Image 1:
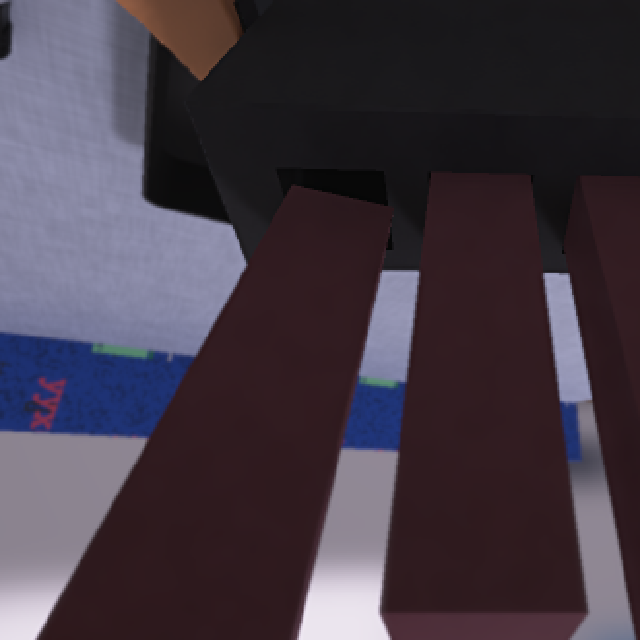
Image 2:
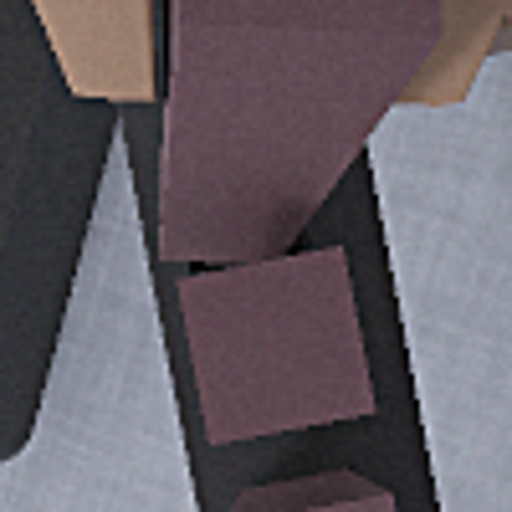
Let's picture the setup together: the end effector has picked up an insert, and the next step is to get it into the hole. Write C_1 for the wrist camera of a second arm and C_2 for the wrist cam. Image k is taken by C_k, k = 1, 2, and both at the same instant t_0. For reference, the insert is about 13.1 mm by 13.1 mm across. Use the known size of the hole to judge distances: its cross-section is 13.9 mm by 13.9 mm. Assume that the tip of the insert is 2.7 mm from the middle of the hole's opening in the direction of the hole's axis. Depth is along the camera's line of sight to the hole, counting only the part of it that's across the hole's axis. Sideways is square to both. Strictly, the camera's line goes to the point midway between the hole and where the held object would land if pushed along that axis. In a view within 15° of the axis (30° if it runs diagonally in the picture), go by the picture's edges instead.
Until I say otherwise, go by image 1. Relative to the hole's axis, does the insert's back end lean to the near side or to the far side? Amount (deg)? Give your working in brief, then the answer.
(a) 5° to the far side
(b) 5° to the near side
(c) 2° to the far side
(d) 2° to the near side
Tip at (339,236)
30 mm back along its center line: (271,421)
If it were straight, that would be at (278,437)
The difference has a component of 13.2 px to the near side
At about 5.18 px/mm, that's 13.2 / 5.18 = 2.5 mm
Its back end leans asin(2.5 / 30) = 5° that way, so its tip points to the far side
Answer: b

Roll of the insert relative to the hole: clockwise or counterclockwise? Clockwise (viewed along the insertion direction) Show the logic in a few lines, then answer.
Across its tip, its midline runs from (290,226) to (386,246)
Matched to the hole, that would run from (291,235) to (387,237)
So it's rolled about 13° clockwise
Answer: Clockwise

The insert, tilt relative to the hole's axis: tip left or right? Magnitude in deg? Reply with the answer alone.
Right, 2°

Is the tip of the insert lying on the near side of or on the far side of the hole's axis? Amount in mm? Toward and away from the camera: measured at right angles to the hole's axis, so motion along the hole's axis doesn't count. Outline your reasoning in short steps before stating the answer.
Tip at (339,236), hole at (338,211)
Gap along the axis ≈ 2.7 mm
Pushed straight in, it lands at (342,224)
Its miss has a component of 10.5 px to the far side
Scale that way ≈ 5.43 px/mm
Offset = 10.5 / 5.43 = 1.9 mm
Answer: Far side, 1.9 mm
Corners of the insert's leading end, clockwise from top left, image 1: (292,184), (394,207), (380,281), (288,263)
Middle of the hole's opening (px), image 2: (238,201)
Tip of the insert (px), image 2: (219,204)
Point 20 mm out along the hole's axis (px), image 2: (234,169)
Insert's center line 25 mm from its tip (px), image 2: (234,156)
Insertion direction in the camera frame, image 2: [0.03, 0.01, 1.00]
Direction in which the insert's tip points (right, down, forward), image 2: [-0.06, 0.03, 1.00]
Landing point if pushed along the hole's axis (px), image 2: (220,208)

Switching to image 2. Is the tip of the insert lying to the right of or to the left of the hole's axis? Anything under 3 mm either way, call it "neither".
neither

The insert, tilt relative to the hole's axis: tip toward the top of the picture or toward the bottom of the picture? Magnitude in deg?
Down, 1°

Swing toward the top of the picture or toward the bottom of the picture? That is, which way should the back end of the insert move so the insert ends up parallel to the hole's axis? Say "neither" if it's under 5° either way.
neither
